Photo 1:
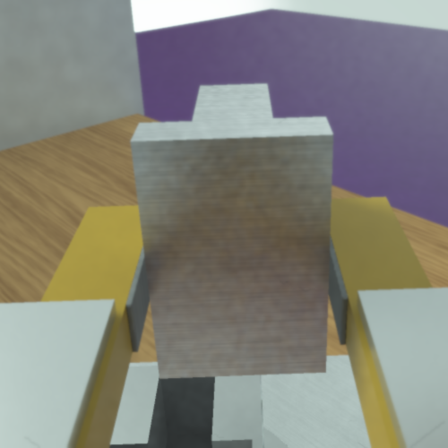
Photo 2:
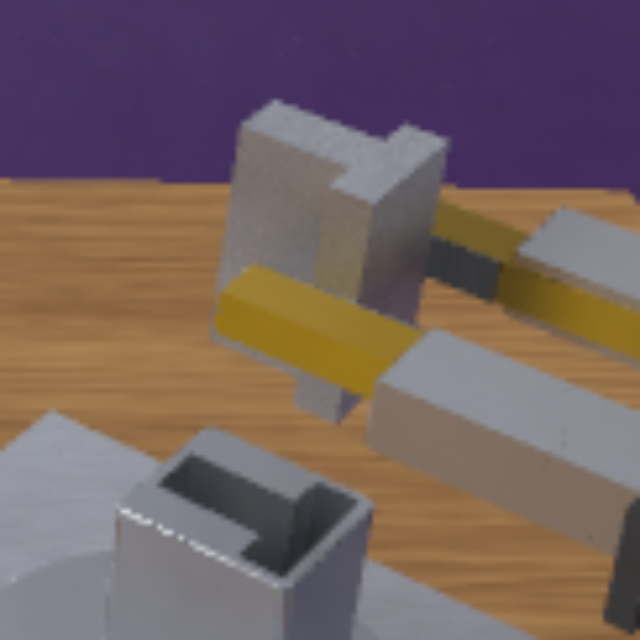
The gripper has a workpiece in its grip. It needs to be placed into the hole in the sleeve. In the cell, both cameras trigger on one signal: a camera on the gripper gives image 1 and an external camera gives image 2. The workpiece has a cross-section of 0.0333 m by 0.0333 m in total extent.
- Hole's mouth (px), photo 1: [182, 419]
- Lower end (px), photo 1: [242, 323]
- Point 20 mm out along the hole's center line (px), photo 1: [175, 354]
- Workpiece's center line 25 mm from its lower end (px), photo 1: [238, 225]
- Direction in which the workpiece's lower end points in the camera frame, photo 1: [0.03, 0.91, 0.42]
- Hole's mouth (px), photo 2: [247, 503]
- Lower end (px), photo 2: [298, 356]
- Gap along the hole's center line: 27.7 mm
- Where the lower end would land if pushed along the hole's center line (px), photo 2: [280, 468]
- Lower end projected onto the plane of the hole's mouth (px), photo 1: [246, 414]

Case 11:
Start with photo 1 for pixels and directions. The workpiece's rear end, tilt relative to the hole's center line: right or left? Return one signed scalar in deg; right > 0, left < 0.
0

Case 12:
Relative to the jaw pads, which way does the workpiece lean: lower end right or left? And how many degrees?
0°

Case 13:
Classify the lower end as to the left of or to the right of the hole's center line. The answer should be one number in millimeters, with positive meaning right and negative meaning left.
15.7

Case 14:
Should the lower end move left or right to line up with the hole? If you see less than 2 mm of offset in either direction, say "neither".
Left
